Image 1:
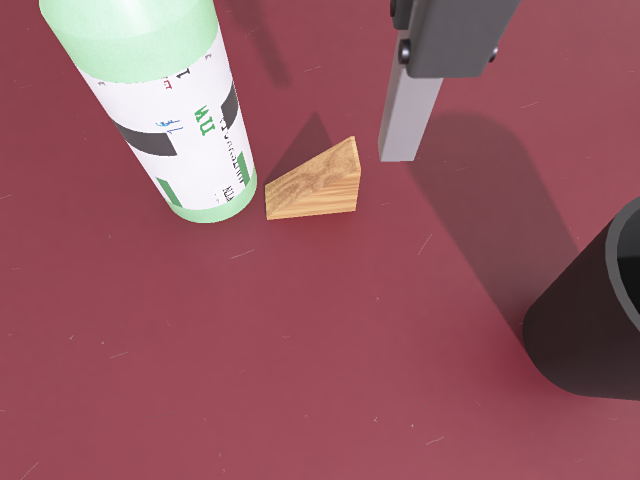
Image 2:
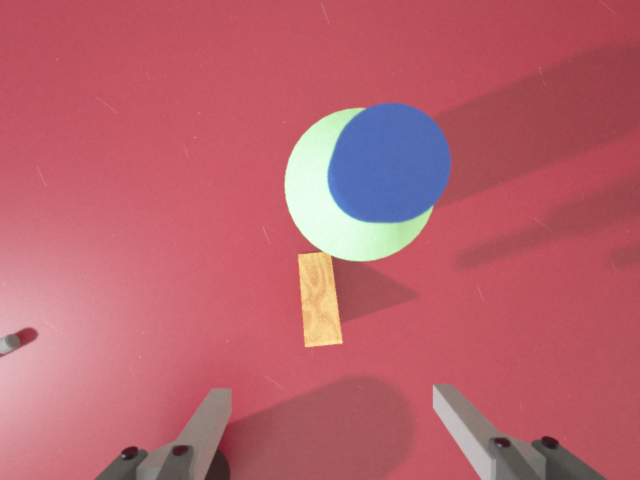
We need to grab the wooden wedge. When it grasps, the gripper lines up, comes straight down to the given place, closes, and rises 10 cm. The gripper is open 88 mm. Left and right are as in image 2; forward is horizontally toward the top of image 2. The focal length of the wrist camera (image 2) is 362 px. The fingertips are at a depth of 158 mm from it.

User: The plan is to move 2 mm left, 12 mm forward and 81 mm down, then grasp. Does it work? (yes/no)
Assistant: yes

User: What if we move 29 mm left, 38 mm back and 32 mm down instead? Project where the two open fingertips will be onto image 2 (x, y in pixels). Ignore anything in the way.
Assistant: (189, 443) and (357, 439)

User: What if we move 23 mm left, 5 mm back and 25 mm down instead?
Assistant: (197, 387) and (371, 383)

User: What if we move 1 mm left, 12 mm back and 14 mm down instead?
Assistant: (237, 410) and (421, 406)

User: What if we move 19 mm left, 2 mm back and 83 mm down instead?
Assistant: (229, 342) and (361, 340)

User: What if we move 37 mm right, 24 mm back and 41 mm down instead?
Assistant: (314, 406) and (472, 403)

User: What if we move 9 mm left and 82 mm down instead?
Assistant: (244, 339) and (377, 337)

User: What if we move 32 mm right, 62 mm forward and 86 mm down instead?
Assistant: (306, 244) and (438, 243)
